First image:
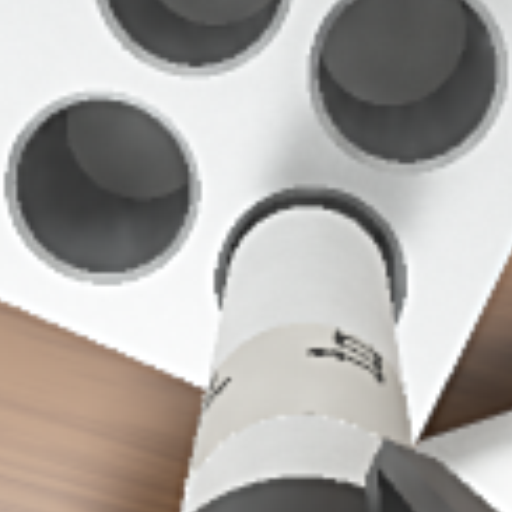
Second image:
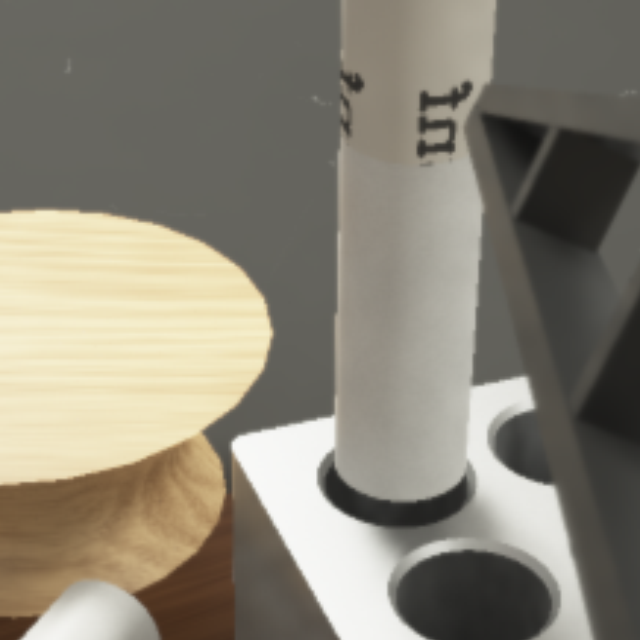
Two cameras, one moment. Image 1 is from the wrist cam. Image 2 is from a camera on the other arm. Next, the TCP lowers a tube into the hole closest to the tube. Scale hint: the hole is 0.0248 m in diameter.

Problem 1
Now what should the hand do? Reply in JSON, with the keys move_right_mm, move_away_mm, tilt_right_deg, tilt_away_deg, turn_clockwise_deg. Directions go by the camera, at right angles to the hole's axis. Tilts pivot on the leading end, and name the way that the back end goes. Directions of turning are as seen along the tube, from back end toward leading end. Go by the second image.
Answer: {"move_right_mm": -0.5, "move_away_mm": -0.2, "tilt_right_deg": 0, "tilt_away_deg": 0, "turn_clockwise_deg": 0}
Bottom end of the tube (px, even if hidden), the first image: (307, 284)
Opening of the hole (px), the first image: (310, 282)
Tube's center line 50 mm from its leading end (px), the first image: (305, 386)
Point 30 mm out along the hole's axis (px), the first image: (310, 337)
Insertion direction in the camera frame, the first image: [0.01, -0.33, 0.94]
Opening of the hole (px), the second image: (396, 477)
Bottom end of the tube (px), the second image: (400, 465)
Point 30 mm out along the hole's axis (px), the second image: (402, 331)
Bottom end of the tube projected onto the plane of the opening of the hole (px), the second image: (399, 477)
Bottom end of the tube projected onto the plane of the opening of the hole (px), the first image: (307, 280)
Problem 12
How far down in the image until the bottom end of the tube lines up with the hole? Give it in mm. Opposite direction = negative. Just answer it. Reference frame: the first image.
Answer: 0.2
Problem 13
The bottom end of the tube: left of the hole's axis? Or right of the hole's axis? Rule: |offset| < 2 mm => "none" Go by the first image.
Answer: none
